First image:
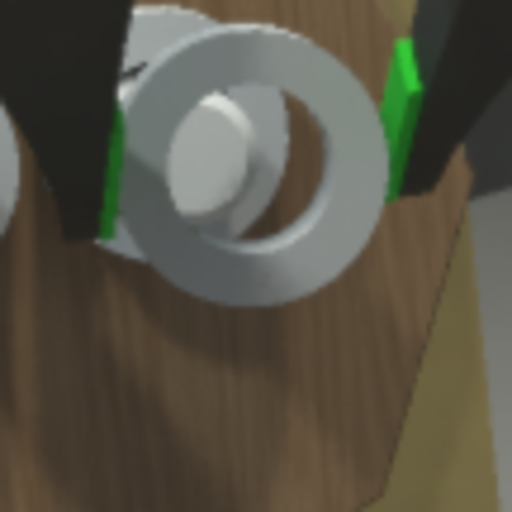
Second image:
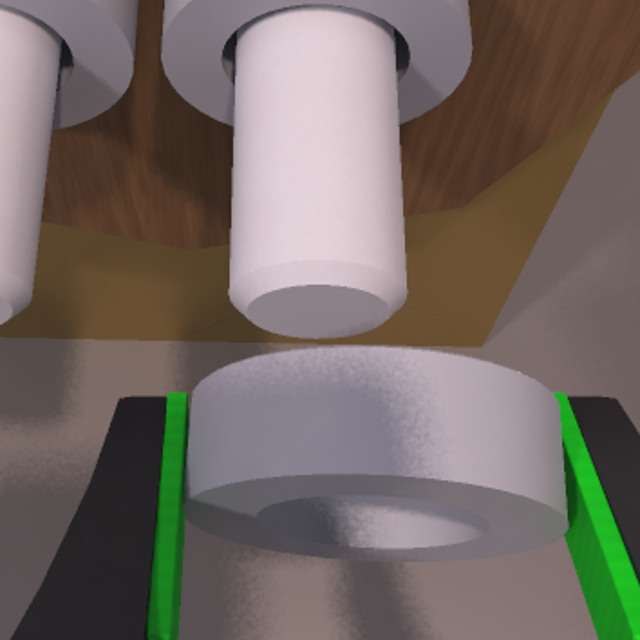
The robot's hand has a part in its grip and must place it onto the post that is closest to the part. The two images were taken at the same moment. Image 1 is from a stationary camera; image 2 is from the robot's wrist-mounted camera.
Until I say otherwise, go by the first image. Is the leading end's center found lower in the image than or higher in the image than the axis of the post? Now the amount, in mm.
Higher, 1 mm
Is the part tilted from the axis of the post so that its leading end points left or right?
Right
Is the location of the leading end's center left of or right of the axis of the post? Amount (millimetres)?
Right, 6 mm
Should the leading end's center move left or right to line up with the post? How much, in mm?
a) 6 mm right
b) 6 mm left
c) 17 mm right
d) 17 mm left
b
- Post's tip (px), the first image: [193, 158]
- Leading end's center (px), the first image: [242, 160]
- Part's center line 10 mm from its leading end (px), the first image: [250, 167]
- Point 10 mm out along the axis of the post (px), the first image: [202, 165]
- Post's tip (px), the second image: [318, 313]
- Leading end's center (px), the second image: [372, 409]
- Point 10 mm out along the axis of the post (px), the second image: [318, 398]
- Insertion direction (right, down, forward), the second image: [0.02, -0.88, 0.48]
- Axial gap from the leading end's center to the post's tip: 11 mm
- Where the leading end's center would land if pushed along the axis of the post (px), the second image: [369, 313]
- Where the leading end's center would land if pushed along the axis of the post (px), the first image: [231, 152]
